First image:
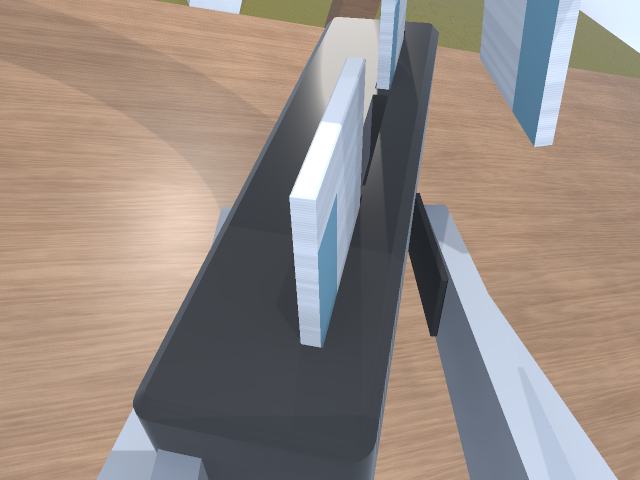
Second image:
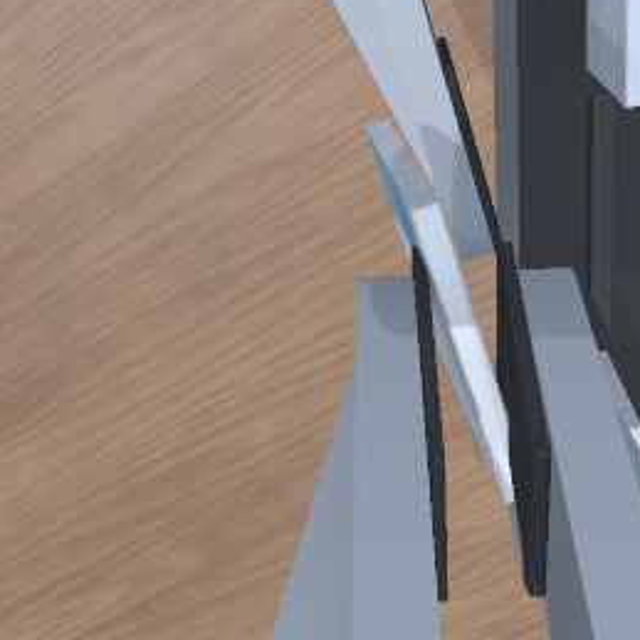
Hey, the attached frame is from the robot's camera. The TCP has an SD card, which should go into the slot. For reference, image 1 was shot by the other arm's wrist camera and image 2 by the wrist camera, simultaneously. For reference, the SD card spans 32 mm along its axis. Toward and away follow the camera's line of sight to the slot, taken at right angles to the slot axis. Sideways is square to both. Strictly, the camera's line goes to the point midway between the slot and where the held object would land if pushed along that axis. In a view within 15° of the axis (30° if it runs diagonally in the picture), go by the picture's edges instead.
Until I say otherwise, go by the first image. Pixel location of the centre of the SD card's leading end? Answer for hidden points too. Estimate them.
x=511, y=97
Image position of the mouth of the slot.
x=369, y=135
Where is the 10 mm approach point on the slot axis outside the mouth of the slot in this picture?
x=372, y=73
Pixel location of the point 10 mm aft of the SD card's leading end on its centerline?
x=521, y=22
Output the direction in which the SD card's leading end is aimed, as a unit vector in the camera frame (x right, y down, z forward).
[0.12, 0.73, 0.68]
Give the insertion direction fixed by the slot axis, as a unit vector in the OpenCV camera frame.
[0.02, 0.72, 0.70]
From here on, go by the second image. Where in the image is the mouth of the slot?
x=598, y=218
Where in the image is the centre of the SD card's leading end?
x=414, y=241
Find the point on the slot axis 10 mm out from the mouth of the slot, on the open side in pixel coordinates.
x=615, y=245
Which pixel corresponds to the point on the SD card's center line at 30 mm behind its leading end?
x=470, y=351
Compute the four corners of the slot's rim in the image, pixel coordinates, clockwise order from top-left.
x=586, y=96, x=613, y=95, x=610, y=331, x=584, y=333
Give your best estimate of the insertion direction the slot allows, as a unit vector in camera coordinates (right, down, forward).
[-0.04, -0.36, 0.93]
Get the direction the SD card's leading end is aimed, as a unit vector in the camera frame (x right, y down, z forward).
[-0.15, -0.35, 0.92]
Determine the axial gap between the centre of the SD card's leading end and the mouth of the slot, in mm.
8.7 mm
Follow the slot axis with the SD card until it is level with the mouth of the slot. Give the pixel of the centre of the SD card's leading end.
x=412, y=217
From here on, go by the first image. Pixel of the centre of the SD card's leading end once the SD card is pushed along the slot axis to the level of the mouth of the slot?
x=497, y=152
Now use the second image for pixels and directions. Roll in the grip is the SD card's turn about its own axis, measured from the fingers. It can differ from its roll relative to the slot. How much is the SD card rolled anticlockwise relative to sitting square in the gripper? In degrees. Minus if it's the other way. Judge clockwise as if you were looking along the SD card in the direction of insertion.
15
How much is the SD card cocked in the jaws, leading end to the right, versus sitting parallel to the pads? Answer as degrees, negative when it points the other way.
-6
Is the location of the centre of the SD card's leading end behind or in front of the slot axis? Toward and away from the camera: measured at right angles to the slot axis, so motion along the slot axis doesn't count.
in front
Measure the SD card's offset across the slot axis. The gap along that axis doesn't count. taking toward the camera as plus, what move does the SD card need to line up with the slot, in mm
-6.9 mm
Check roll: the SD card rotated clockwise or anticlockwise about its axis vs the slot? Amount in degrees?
anticlockwise, 15 degrees
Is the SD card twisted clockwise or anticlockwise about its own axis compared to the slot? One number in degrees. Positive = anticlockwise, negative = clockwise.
15
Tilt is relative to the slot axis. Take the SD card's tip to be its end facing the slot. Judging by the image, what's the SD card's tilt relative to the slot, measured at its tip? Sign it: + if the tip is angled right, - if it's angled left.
-6°
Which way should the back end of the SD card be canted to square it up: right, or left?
It should be canted left.
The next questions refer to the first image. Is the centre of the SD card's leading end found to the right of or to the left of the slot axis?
right
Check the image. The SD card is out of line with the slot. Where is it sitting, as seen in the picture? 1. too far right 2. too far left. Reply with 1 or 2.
1
